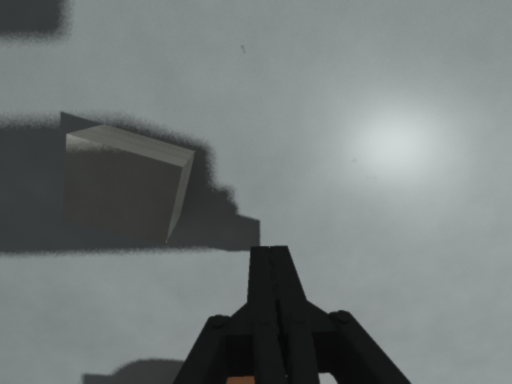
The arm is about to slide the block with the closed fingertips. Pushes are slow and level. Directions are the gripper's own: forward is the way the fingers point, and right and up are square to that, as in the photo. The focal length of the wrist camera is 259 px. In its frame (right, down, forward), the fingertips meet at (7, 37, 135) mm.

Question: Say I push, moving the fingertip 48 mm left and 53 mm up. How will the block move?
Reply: It slides, and turns counterclockwise by about 25° (seen from above).
